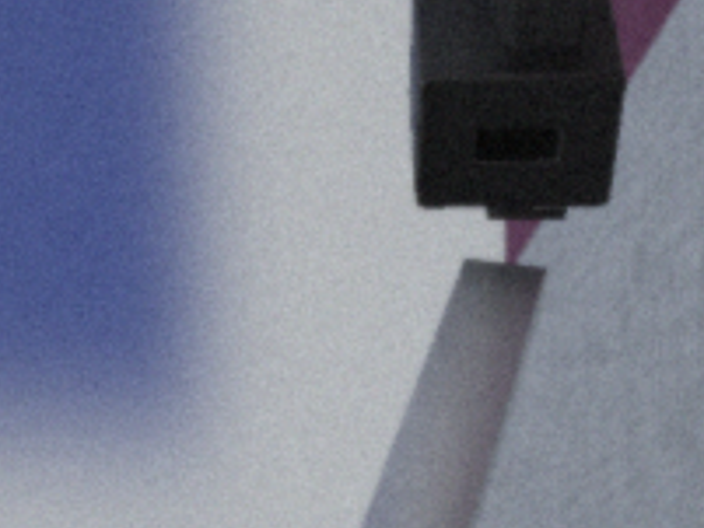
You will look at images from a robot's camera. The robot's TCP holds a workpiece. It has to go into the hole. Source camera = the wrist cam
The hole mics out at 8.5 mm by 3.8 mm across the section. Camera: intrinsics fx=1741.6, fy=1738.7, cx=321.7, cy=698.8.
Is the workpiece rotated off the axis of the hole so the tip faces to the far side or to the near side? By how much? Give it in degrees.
13° to the far side
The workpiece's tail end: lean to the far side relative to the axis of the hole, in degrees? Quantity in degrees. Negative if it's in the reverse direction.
-13
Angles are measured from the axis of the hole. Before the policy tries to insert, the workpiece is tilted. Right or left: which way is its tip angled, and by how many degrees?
Right, 12 degrees
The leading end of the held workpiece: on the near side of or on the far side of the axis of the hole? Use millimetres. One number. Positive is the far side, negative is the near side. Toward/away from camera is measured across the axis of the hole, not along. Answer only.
+0.7
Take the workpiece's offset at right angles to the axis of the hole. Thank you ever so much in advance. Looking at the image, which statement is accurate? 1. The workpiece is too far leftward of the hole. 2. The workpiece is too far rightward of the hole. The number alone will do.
1
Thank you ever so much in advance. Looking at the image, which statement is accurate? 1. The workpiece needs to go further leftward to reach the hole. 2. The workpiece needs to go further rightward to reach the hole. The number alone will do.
2
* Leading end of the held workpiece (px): (504, 279)
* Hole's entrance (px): (517, 145)
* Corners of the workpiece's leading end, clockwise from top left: (463, 257), (548, 267), (545, 300), (461, 290)
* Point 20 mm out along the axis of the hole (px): (532, 271)
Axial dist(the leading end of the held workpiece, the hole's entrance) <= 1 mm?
No
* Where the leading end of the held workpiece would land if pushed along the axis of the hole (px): (491, 155)
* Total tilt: 18°
